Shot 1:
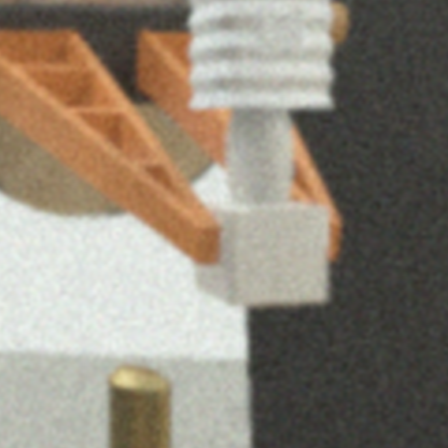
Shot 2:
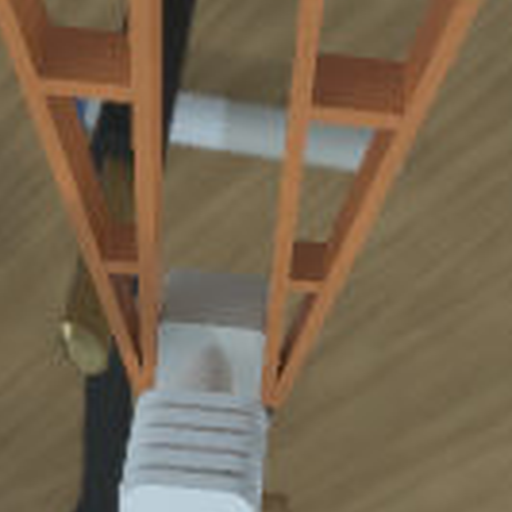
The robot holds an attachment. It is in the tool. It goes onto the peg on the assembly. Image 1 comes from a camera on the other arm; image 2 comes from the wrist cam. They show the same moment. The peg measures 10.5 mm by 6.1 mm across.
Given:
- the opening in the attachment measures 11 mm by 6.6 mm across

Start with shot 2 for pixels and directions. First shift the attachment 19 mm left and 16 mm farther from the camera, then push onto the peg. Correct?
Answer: No. Swing the attachment's tail end 3 degrees farther from the camera, pivoting on its leading end. Roll it 28 degrees counterclockwise, as seen from its tail end. Then make that move, and push it straight on.

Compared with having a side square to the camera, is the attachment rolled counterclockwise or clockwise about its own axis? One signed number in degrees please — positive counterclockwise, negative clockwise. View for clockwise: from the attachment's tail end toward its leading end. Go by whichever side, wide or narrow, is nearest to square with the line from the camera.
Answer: 3

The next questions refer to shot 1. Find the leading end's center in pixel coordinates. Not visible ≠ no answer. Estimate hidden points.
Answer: (258, 295)

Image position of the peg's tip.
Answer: (139, 369)

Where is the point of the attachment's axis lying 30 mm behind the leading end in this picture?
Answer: (259, 74)

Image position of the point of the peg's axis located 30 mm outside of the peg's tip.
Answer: (137, 128)

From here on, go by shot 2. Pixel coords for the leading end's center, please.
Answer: (216, 325)

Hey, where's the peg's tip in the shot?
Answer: (80, 355)

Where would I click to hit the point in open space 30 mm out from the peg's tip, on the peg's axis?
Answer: (47, 498)

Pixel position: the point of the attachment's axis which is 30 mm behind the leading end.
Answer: (196, 468)

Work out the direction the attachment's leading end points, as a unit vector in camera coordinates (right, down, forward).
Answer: [0.06, -0.71, 0.70]

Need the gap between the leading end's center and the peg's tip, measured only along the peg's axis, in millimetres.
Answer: 6 mm

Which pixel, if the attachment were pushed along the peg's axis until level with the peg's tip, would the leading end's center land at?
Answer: (219, 298)

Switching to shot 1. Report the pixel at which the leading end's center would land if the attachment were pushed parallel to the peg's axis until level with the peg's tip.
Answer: (257, 338)
